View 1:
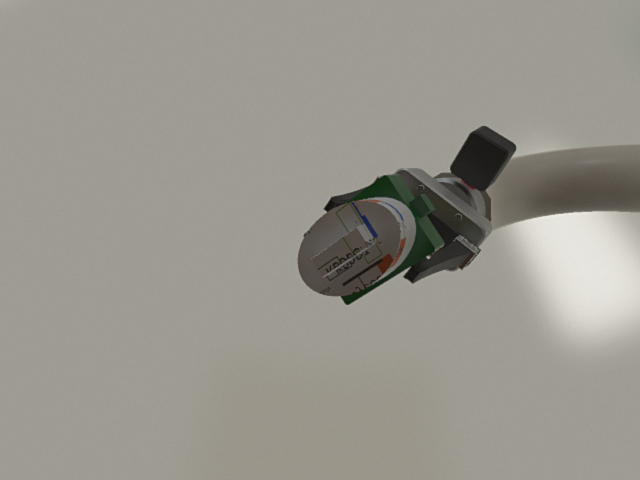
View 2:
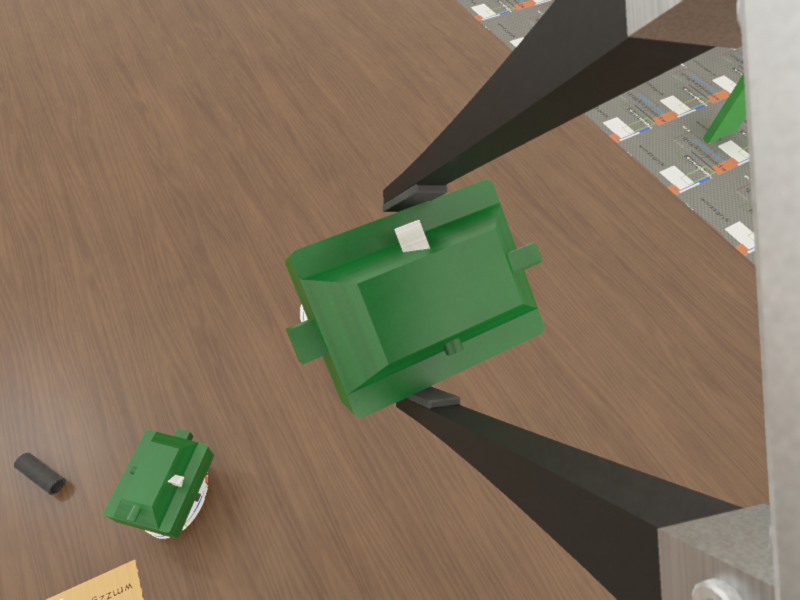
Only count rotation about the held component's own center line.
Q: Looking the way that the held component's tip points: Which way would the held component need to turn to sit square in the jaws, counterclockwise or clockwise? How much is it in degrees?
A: 18 deg clockwise
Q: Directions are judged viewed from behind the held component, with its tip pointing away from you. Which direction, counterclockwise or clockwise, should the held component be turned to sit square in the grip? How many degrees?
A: 18 deg clockwise
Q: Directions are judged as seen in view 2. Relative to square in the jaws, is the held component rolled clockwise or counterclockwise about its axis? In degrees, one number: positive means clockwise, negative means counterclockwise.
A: -18
